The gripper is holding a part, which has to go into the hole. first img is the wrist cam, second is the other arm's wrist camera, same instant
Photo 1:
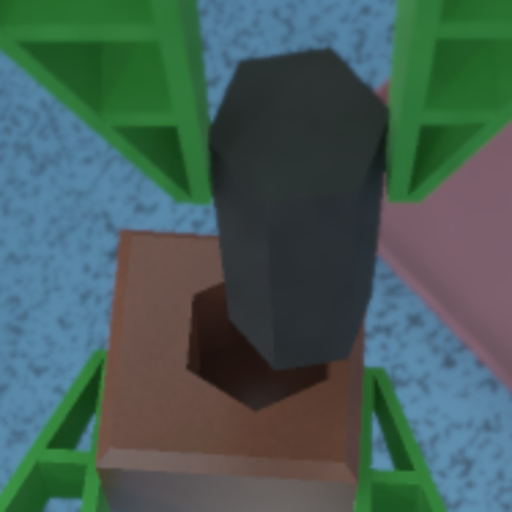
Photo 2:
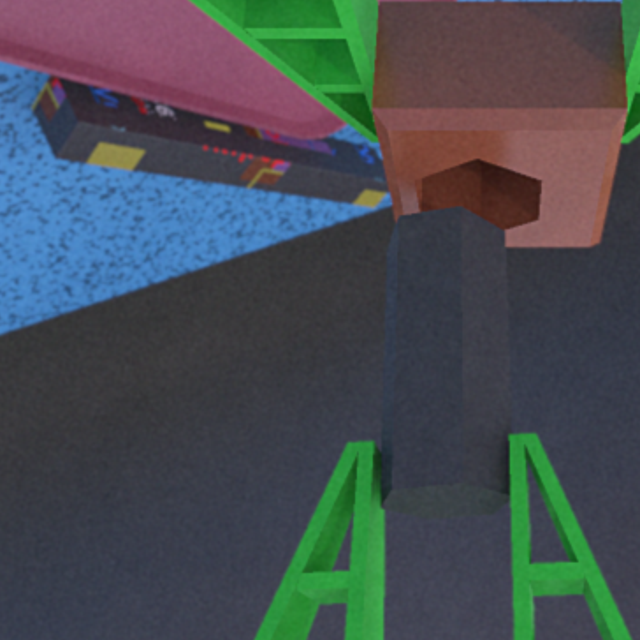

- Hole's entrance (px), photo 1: [260, 336]
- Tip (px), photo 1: [301, 306]
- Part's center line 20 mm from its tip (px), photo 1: [299, 216]
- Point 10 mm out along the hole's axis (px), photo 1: [260, 294]
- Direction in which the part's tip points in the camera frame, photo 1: [-0.01, 0.24, 0.97]
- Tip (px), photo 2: [445, 240]
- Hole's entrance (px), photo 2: [479, 201]
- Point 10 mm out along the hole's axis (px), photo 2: [478, 267]
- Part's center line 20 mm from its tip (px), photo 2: [445, 378]
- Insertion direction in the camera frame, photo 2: [0.00, -0.93, 0.36]
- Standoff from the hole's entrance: 5.3 mm
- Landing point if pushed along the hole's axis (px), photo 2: [446, 206]
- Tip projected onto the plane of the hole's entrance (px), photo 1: [300, 328]
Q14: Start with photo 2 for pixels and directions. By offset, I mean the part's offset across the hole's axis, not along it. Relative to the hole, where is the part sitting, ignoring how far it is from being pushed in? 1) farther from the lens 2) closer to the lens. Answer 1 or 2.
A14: 1
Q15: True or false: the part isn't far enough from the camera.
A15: False
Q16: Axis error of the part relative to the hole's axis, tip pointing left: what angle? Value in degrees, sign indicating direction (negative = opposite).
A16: 1
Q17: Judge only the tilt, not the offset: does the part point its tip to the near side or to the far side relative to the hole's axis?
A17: Far side
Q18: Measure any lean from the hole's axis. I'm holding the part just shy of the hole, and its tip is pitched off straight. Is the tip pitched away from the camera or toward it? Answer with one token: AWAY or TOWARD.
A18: AWAY
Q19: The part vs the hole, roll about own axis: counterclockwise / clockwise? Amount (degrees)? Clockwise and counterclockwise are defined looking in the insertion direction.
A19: 17° clockwise
